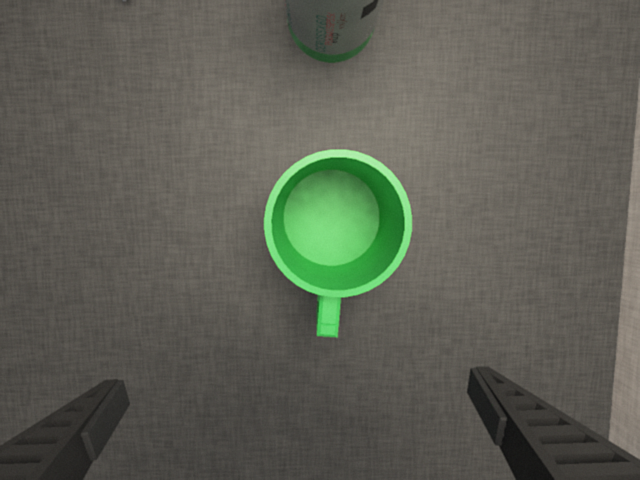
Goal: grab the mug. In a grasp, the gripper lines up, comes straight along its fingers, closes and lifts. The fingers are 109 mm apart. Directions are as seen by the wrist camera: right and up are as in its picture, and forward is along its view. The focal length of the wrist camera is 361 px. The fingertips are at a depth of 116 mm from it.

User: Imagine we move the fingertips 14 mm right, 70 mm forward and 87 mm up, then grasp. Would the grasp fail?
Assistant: Yes.

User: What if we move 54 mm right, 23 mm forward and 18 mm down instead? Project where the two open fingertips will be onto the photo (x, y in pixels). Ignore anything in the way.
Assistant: [299, 414] and [583, 404]

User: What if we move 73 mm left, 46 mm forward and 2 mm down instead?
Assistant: [18, 351] and [263, 343]

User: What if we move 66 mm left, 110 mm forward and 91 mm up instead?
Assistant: [116, 171] and [290, 166]

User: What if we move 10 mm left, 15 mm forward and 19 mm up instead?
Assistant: [121, 320] and [422, 310]
